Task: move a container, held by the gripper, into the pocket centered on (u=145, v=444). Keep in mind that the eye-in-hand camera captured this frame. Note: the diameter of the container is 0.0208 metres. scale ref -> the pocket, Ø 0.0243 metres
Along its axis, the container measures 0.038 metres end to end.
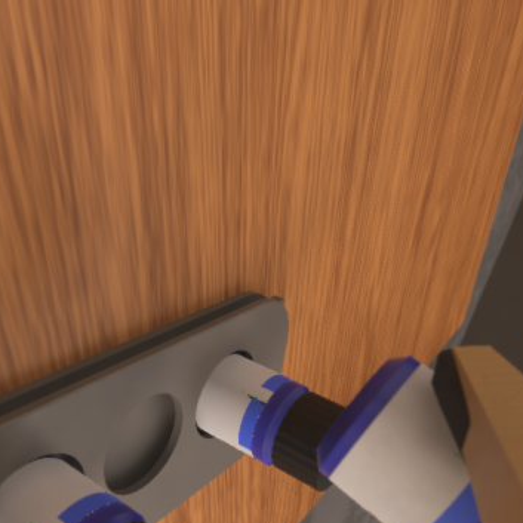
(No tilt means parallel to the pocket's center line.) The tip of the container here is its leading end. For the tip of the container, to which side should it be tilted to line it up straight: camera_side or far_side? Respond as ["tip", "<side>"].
["tip", "far_side"]

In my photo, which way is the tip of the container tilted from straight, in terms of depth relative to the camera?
Toward the camera

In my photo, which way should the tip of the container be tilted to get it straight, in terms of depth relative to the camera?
Away from the camera

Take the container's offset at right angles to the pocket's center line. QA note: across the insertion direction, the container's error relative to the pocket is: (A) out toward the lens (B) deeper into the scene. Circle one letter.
A

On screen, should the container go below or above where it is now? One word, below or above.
below

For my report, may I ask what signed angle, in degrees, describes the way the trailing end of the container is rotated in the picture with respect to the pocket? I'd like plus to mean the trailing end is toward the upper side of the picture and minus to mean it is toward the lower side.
-12°
